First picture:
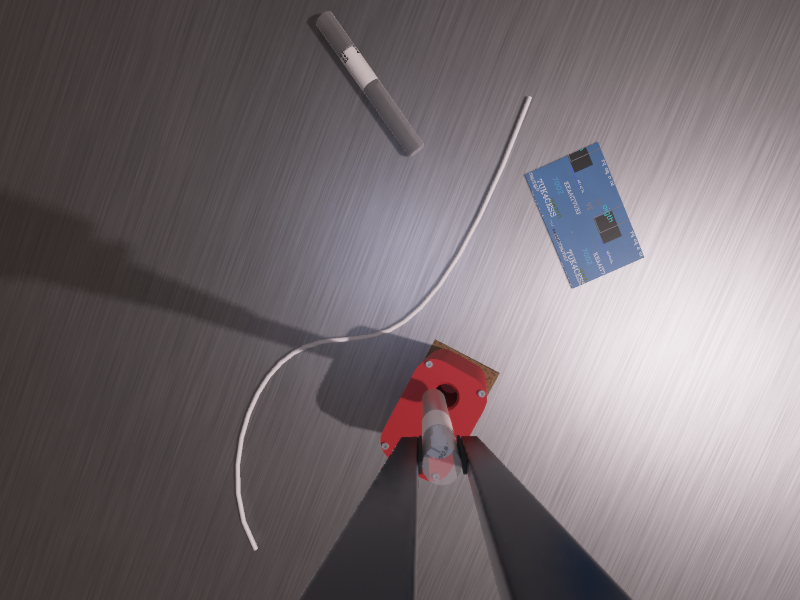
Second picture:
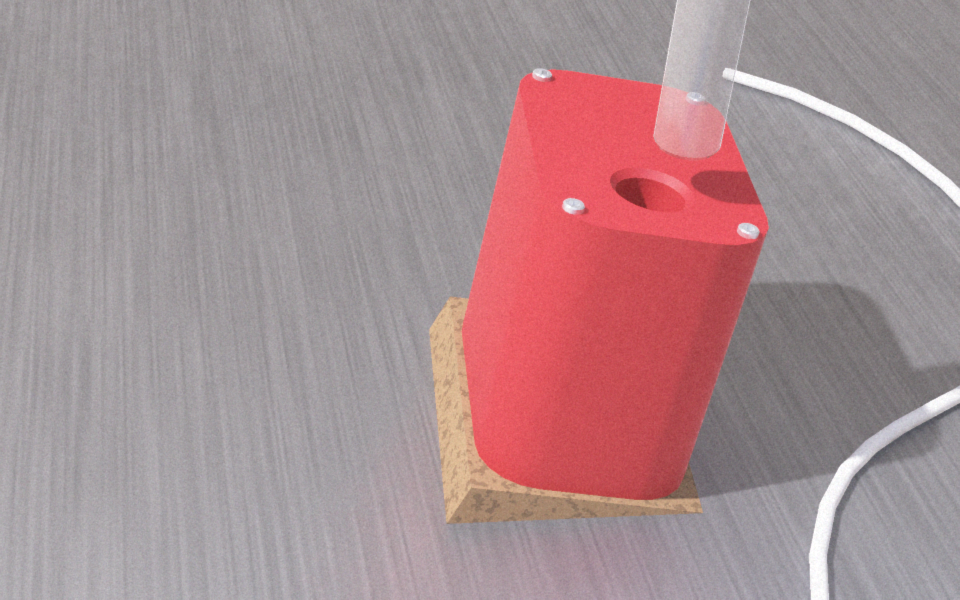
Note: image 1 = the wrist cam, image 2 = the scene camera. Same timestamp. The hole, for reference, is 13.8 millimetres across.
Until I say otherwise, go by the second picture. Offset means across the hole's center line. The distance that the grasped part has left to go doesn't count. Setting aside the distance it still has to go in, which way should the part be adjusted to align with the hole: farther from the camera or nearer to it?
Nearer
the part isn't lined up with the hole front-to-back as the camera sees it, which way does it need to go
forward, toward the camera
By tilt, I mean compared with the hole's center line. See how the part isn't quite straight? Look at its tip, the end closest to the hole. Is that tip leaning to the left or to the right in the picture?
Right
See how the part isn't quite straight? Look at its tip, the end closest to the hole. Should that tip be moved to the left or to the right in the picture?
Left
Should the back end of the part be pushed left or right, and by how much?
Right, 5.3°
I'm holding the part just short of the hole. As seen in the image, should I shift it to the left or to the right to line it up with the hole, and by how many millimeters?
To the left, 3.8 mm
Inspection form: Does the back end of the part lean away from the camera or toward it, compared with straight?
The back end leans 5.4° toward the camera.
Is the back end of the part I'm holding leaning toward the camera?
Yes.
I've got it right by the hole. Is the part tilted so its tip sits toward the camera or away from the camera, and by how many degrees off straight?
Tip away from the camera, 5.4°
